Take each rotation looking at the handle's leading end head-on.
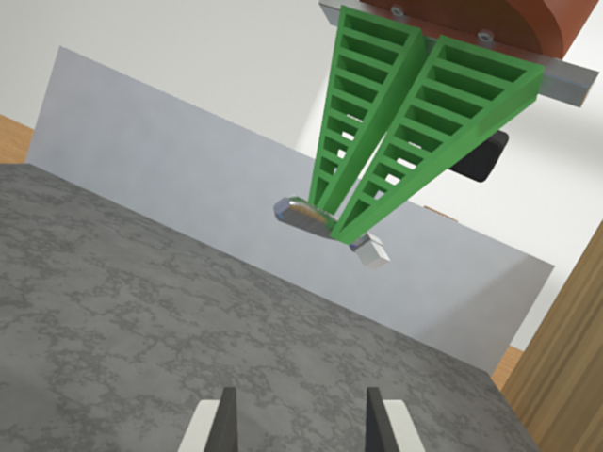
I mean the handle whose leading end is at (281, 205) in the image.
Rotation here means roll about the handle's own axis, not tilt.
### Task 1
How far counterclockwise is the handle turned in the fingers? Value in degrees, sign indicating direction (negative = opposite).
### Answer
-27
